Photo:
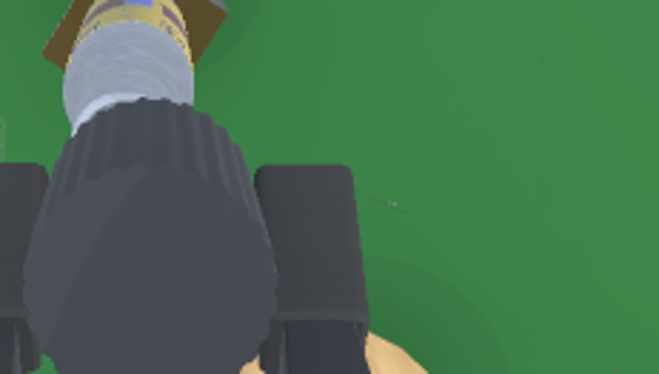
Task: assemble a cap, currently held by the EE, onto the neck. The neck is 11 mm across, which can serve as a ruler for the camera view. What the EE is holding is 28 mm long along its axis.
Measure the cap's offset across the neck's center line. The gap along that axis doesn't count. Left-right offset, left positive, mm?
-2.9 mm
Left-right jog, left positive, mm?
2.9 mm
